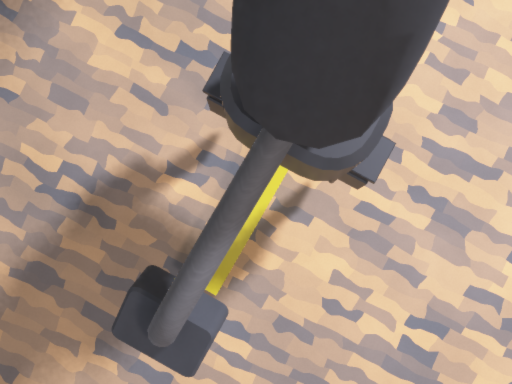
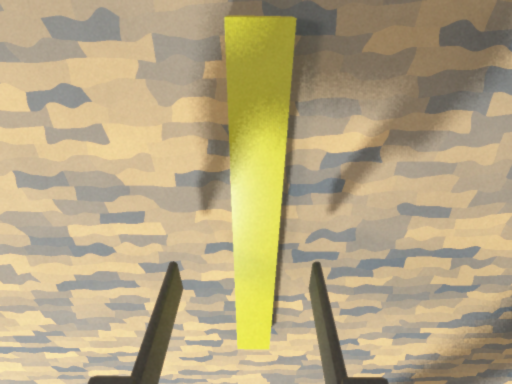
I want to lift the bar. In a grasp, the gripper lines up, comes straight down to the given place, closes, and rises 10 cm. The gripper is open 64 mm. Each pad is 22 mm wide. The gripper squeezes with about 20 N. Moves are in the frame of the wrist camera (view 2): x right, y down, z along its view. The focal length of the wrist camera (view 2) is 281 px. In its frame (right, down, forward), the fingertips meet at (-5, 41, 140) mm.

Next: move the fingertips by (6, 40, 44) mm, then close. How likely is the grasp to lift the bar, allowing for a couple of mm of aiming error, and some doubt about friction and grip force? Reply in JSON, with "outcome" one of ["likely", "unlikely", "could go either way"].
{"outcome": "unlikely"}

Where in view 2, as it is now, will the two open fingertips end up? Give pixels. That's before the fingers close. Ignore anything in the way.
(207, 316) and (305, 316)
